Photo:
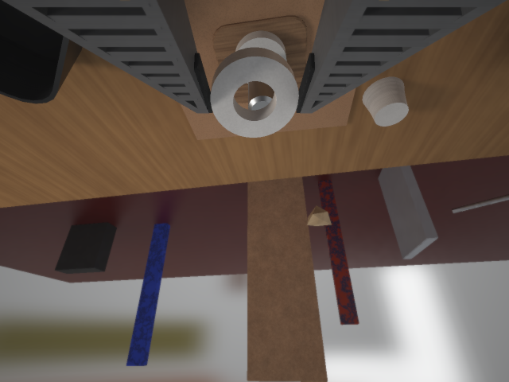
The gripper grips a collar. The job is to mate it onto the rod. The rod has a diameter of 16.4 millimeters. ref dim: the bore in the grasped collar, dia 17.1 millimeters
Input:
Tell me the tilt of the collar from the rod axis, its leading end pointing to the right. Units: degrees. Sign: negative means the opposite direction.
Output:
-3
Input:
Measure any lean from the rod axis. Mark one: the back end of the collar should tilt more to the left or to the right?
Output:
left
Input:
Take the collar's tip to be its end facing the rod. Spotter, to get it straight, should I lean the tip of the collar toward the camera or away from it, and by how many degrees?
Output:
Toward the camera, 10°
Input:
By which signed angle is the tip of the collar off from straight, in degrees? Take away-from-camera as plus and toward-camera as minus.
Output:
+10°
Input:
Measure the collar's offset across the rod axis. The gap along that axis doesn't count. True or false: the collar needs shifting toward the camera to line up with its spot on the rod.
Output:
False
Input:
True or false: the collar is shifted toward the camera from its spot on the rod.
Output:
True
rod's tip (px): (262, 109)
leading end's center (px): (253, 91)
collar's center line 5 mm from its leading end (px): (254, 98)
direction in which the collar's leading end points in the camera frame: [-0.05, -0.76, 0.64]
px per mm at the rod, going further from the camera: 1.3
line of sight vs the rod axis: 42°
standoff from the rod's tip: 27 mm
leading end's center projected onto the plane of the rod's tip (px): (253, 53)
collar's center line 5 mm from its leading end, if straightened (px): (253, 100)
